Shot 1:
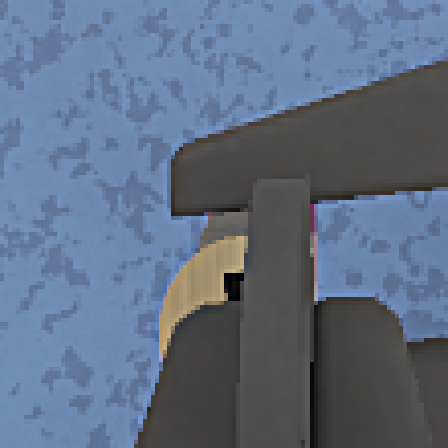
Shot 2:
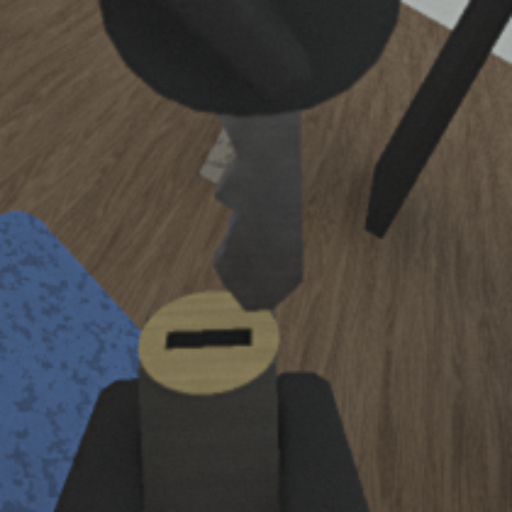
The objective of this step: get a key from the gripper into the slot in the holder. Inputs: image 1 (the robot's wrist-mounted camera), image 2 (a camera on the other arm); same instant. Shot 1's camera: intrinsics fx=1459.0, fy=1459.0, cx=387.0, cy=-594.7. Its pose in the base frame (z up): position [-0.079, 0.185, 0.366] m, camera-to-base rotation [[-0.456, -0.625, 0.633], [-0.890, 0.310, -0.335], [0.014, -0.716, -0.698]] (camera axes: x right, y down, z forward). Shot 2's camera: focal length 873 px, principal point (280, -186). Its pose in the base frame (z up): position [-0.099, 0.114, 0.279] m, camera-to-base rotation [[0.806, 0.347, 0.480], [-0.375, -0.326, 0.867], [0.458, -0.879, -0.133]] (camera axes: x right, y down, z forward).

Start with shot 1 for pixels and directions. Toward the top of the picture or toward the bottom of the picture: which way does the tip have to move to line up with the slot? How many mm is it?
down, 6 mm
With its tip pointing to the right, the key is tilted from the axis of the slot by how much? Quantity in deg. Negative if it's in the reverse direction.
0.0
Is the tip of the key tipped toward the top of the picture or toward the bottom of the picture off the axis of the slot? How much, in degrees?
0.0 degrees
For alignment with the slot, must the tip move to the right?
no
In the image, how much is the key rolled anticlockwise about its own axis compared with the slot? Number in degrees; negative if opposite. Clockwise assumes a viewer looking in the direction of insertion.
-1.5
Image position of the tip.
(303, 282)
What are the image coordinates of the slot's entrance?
(240, 328)
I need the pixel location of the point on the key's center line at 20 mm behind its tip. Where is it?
(292, 358)
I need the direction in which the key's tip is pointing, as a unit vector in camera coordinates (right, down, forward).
[-0.02, 0.30, 0.95]
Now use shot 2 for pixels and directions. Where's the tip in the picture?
(258, 303)
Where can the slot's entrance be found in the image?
(209, 338)
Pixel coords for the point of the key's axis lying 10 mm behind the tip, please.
(256, 207)
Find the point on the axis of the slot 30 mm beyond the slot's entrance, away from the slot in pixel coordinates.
(200, 66)
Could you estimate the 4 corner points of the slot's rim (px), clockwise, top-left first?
(167, 331), (252, 328), (252, 346), (164, 350)
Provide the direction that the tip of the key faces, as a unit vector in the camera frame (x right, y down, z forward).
[0.02, 0.99, 0.13]
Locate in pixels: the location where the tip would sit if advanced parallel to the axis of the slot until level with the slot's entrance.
(260, 382)
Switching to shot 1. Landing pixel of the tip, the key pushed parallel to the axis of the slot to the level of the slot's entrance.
(307, 257)
